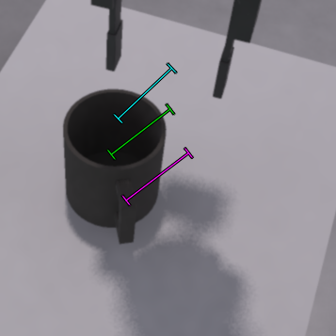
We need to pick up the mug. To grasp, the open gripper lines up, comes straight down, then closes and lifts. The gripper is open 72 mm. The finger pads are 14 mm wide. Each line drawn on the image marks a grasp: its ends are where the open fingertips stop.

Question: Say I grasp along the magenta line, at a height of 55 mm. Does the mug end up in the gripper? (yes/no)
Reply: no
